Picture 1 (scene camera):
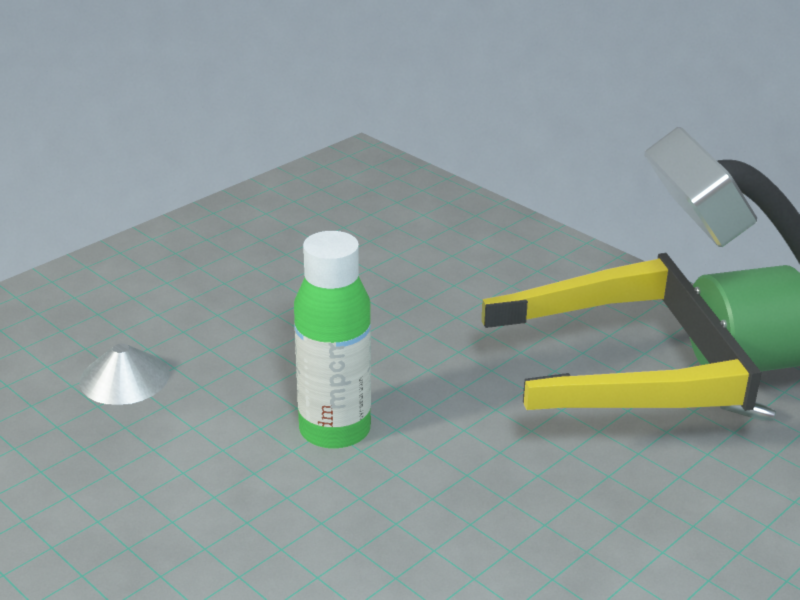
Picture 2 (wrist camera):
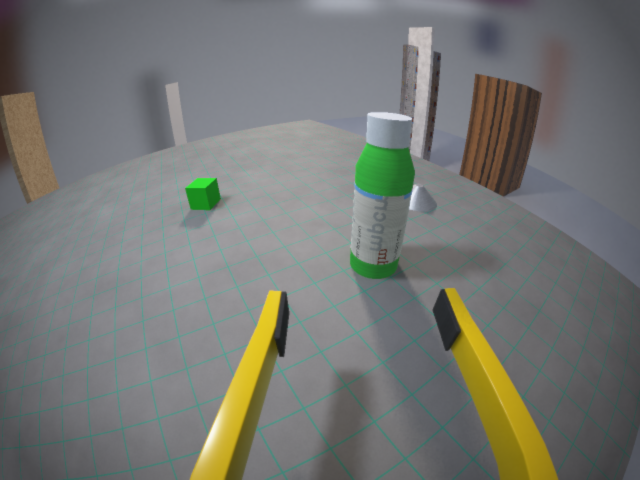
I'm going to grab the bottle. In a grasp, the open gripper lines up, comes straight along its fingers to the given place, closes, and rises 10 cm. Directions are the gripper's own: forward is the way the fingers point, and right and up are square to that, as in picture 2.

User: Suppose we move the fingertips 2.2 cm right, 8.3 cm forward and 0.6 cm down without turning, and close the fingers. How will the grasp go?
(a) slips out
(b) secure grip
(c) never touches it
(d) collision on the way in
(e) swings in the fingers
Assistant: b
